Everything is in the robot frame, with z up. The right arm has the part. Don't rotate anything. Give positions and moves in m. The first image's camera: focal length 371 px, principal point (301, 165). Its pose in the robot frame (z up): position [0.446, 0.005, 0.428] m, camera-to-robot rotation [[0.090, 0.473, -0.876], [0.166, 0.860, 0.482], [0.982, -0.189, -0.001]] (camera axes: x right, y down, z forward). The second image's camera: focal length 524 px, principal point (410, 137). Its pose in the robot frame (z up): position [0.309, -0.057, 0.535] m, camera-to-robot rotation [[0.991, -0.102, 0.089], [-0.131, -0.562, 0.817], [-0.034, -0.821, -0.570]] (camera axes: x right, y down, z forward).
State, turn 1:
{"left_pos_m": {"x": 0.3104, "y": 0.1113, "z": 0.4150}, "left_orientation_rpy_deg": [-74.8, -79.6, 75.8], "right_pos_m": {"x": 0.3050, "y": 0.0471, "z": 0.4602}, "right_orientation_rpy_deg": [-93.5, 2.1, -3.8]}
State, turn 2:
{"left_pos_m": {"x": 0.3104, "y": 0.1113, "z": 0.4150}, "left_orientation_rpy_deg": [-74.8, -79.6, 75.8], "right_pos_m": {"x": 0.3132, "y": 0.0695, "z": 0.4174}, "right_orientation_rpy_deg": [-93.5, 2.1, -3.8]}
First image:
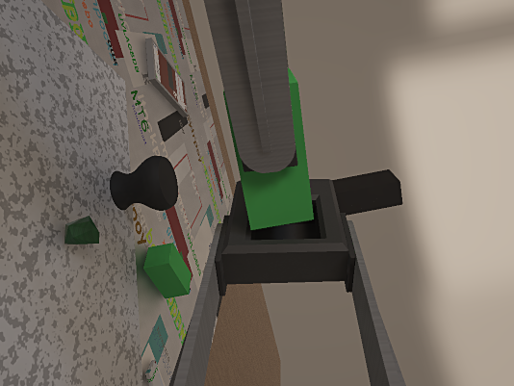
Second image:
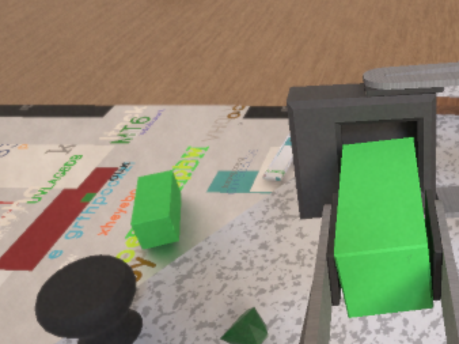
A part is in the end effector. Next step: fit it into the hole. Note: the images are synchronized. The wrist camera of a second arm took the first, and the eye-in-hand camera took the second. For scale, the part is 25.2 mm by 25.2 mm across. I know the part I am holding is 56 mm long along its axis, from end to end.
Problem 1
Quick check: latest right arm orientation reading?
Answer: [-93.5, 2.1, -3.8]
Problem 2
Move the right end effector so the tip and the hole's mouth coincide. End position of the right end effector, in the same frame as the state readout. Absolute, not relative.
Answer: {"x": 0.3132, "y": 0.0728, "z": 0.4191}
